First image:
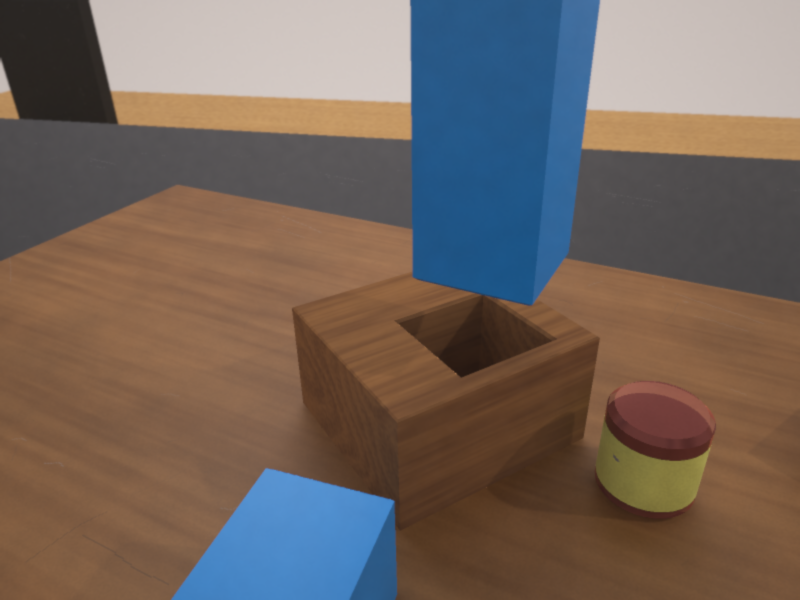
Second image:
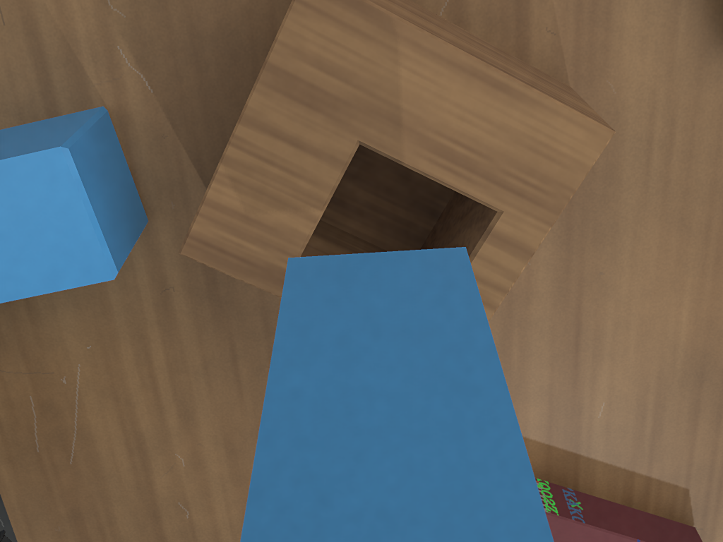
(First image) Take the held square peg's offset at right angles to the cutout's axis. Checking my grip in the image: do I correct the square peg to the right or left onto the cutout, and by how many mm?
Left, 5.1 mm
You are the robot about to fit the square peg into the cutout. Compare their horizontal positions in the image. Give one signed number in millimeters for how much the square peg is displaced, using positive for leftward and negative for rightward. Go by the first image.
-5.1 mm
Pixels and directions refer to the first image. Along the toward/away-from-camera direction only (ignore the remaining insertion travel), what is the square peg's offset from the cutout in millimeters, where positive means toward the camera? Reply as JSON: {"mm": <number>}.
{"mm": 6.2}
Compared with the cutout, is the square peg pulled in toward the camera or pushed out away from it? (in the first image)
Pulled in
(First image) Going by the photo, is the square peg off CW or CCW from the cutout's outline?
It's off 30.7° CCW.
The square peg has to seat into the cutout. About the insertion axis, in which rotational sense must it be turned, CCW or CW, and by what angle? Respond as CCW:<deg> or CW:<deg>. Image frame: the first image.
CW:30.7
